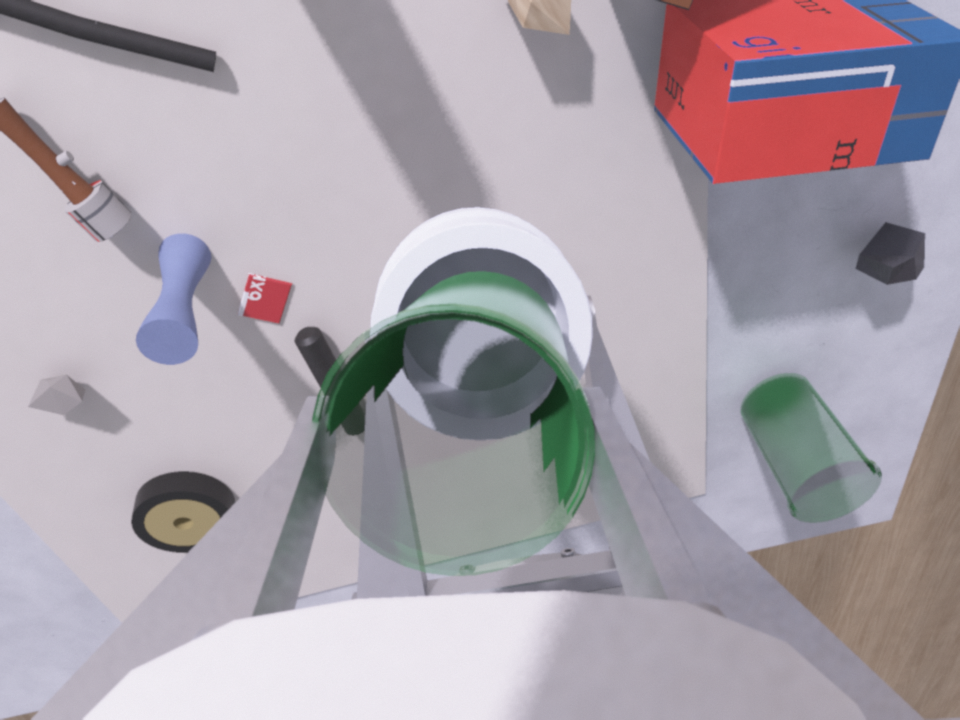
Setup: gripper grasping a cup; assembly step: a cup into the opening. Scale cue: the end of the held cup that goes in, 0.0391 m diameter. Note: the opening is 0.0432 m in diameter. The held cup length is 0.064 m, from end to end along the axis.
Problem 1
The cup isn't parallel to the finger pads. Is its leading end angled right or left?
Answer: right

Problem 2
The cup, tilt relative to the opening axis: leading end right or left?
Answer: right

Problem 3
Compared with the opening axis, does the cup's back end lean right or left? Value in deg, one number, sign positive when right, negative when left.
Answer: -7

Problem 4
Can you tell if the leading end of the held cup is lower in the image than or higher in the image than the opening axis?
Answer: lower

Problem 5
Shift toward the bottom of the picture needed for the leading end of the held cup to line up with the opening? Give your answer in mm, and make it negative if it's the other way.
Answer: -3
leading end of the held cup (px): (481, 353)
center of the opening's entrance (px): (482, 335)
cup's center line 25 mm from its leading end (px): (472, 381)
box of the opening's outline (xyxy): [394, 247, 569, 418]
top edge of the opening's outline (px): (482, 247)

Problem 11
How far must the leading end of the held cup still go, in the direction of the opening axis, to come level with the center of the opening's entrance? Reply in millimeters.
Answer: Can't tell exactly from nearly end-on: probably 4 to 25 mm. A look from the side would help.
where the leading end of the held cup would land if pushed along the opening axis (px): (480, 346)
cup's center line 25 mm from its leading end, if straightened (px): (486, 380)
